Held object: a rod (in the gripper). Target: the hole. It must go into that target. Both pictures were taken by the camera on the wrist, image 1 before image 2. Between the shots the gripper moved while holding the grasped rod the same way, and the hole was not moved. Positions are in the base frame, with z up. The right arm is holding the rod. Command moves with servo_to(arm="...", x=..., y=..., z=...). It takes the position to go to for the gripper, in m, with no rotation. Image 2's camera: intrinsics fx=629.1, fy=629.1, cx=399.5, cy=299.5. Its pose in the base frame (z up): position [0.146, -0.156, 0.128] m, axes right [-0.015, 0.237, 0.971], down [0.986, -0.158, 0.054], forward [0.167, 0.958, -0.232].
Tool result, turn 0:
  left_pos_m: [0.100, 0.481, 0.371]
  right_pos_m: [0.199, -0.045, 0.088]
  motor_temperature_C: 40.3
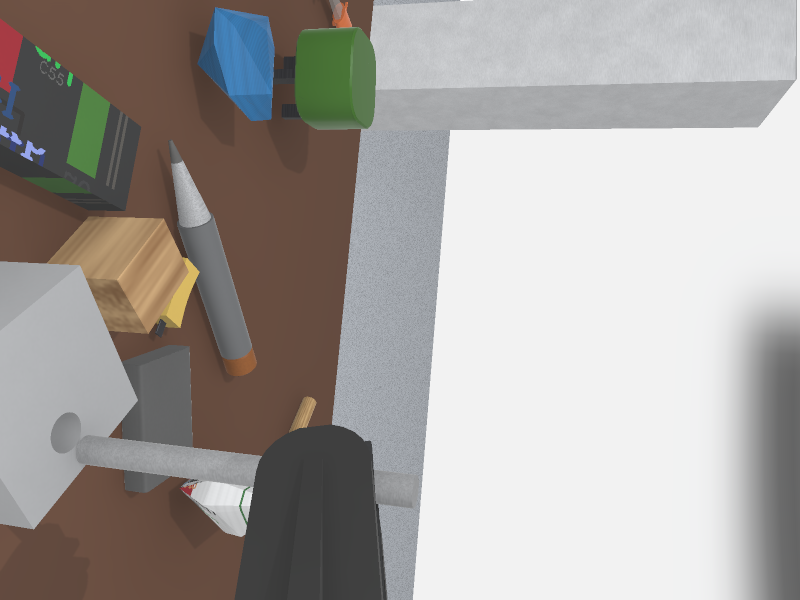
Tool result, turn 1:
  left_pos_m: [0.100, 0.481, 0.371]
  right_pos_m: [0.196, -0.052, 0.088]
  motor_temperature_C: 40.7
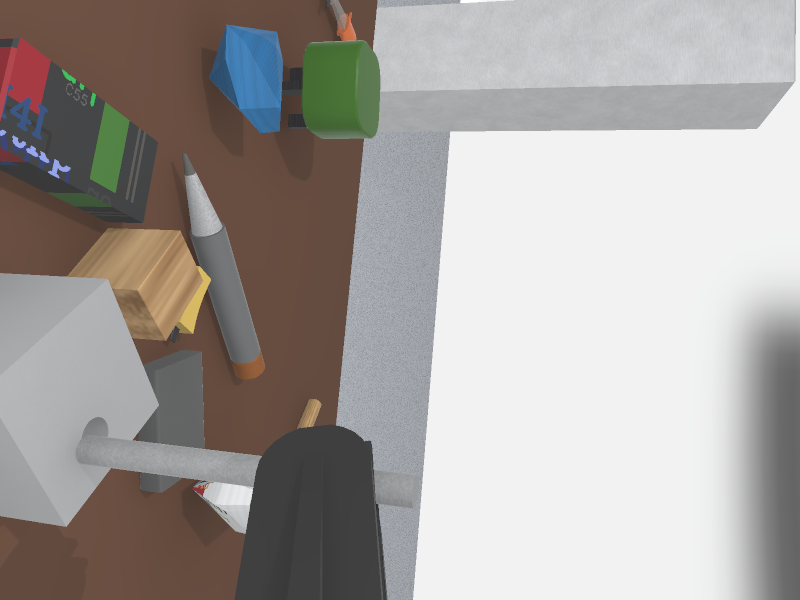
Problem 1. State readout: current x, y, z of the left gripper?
[0.100, 0.481, 0.371]
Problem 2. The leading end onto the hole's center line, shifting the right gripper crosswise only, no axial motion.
servo_to(arm="right", x=0.194, y=-0.049, z=0.088)
